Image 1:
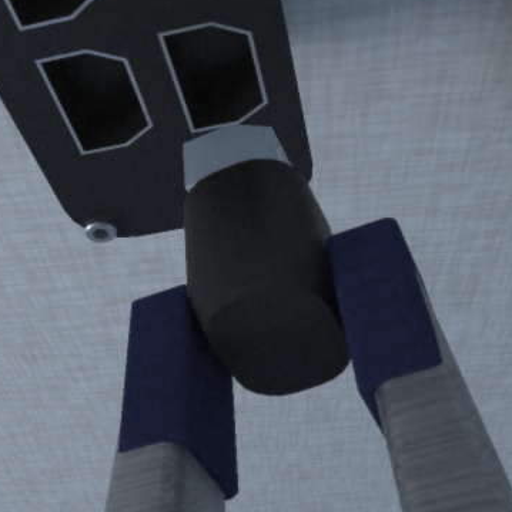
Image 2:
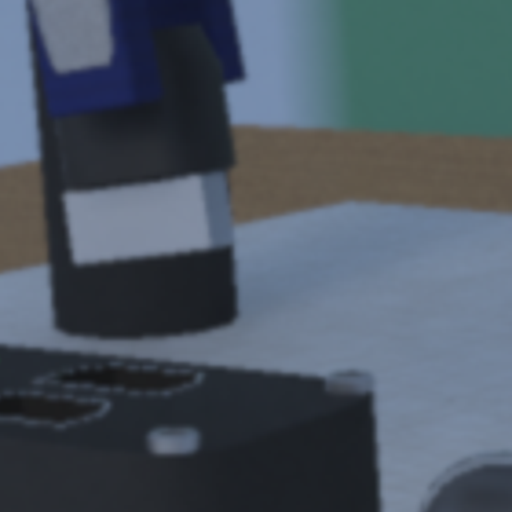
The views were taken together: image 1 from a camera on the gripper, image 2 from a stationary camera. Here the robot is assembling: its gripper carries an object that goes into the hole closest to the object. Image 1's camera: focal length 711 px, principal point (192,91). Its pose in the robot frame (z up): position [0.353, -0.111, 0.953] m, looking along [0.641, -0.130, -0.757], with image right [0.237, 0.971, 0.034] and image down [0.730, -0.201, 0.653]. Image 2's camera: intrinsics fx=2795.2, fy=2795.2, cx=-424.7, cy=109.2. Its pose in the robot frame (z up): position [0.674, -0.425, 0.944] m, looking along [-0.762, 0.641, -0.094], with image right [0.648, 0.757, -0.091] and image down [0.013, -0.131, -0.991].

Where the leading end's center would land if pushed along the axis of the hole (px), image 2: (172,378)
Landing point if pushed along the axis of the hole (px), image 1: (240,98)
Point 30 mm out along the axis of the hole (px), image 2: (111,166)

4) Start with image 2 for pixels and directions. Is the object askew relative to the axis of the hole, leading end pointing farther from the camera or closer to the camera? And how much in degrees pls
7 degrees closer

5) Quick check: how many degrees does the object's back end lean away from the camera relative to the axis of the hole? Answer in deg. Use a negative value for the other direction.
+7
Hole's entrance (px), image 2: (126,378)
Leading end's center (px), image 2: (162,252)
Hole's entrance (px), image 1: (217,77)
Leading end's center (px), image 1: (250,176)
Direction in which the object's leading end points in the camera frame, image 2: [0.15, 0.99, -0.04]
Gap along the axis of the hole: 17.7 mm
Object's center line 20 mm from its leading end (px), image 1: (268,276)
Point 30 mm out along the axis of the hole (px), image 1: (230,221)

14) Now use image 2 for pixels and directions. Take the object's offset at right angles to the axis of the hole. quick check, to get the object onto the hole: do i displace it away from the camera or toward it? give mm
away from the camera, 1.3 mm

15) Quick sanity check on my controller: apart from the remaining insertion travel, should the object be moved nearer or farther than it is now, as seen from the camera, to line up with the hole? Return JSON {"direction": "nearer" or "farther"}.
{"direction": "farther"}

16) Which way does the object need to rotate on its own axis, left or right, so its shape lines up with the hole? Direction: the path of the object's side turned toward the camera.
Left

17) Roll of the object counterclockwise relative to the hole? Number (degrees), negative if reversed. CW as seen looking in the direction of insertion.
+12

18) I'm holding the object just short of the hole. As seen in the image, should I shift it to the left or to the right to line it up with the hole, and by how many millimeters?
To the left, 6.1 mm

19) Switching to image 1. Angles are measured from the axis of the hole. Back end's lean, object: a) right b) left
a

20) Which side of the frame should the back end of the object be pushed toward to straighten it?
Left
